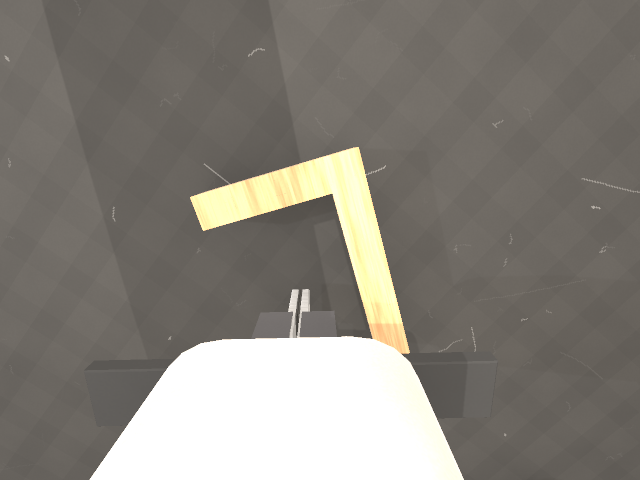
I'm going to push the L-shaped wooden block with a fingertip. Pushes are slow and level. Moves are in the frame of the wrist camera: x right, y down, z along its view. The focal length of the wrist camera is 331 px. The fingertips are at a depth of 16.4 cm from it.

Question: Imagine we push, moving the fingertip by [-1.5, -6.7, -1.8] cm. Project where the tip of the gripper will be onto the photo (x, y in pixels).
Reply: [265, 165]

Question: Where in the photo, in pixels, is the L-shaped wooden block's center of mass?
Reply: [331, 234]

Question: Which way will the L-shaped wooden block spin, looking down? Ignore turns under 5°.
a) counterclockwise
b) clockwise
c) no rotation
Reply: b

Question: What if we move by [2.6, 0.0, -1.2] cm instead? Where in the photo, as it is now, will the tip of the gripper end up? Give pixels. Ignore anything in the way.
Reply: [356, 313]

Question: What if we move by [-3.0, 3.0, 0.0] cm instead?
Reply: [240, 368]

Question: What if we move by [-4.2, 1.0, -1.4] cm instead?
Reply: [207, 336]

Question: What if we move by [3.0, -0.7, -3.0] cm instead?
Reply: [371, 305]
